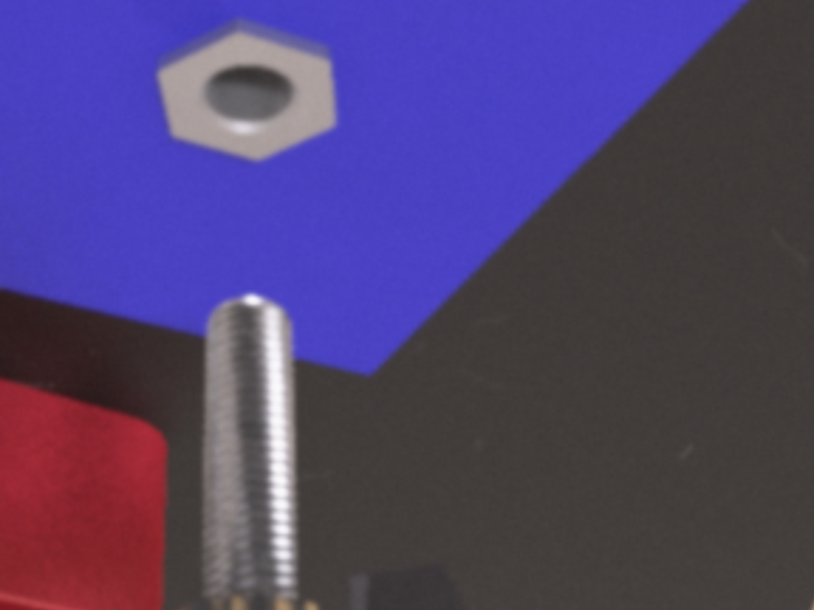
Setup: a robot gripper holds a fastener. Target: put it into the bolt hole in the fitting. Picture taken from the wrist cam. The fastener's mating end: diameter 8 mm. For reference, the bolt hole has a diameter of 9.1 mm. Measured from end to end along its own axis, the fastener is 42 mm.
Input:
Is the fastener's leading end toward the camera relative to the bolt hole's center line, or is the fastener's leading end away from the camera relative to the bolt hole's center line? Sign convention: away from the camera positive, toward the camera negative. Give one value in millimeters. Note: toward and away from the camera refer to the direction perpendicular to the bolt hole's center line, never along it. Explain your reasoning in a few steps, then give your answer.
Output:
Tip at (249, 322), bolt hole at (248, 99)
Gap along the axis ≈ 28.0 mm
Pushed straight in, it lands at (250, 87)
Its miss has a component of 12.6 px toward the camera
Scale that way ≈ 6.54 px/mm
Offset = 12.6 / 6.54 = 1.9 mm
=> -1.9

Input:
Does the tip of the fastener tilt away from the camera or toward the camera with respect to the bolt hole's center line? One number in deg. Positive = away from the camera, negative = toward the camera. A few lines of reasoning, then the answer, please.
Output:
If it were straight, the fastener would be seen about 58° from end-on
It's seen about 48° from end-on
Its back end leans 58 - 48 = 10° toward the camera, so its tip points away from the camera
=> 10

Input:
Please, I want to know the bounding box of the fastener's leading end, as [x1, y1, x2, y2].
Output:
[208, 294, 289, 349]

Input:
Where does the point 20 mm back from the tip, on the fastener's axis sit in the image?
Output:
(249, 494)

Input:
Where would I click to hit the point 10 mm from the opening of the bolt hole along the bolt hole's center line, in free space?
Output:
(248, 179)

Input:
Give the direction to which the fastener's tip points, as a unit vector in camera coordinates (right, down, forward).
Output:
[0.00, -0.83, 0.56]

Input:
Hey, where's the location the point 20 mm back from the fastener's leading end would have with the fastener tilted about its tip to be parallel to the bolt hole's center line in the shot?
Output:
(248, 514)
